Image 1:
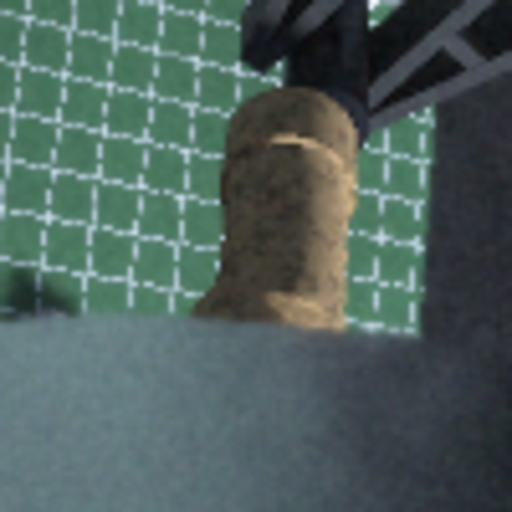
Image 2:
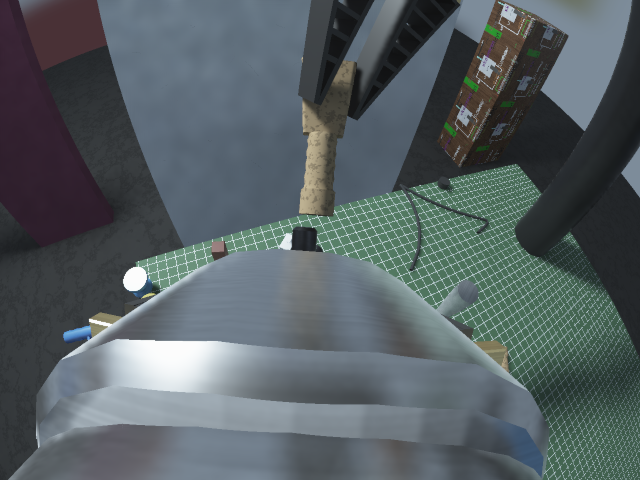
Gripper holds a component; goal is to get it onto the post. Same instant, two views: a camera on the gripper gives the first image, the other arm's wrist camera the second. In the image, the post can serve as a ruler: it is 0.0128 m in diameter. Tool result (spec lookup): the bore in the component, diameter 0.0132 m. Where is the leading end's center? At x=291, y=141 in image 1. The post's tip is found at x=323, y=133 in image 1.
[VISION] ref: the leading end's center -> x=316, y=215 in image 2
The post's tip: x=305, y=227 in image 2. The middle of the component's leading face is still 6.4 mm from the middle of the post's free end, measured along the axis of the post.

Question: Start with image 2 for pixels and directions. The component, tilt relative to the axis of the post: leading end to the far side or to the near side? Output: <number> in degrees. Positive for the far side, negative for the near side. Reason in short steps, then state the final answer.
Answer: Leading end at x=316, y=215
50 mm back along its center line: x=324, y=121
If it were straight, that would be at x=323, y=121
The difference has a component of 0.1 px to the far side
At about 0.59 px/mm, that's 0.1 / 0.59 = 0.2 mm
Its rear end leans asin(0.2 / 50) = 0° that way
Answer: 0
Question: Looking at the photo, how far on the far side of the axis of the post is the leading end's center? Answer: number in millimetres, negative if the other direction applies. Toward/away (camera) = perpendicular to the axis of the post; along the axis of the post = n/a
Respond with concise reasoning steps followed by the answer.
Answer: Image 2: leading end at x=316, y=215, post at x=305, y=227
Image 1: leading end at x=291, y=141, post at x=323, y=133
Let g be the gap along the axis, d the offset away from image 2's camera, and s the offset to the right in image 2
s ≈ 5.0 mm
In image 2 it looks 6.4 mm out along the axis: 1.0 g + 0.02 d = 6.4
In image 1 it looks -4.4 mm across the axis (right is positive): -0.68 d - 0.73 s = -4.4
Solving: g = 6.4 mm, d = 1.1 mm
Answer: +1.1
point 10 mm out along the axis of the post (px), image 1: x=322, y=173
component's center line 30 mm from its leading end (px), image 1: x=281, y=276
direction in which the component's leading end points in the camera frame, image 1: [0.00, -0.60, 0.80]
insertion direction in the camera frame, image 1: [0.00, -0.60, 0.80]
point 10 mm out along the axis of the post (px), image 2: x=306, y=207
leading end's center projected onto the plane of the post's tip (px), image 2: x=315, y=227
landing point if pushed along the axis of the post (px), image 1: x=292, y=116
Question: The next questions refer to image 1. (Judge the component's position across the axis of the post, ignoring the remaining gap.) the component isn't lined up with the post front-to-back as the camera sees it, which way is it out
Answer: forward, toward the camera
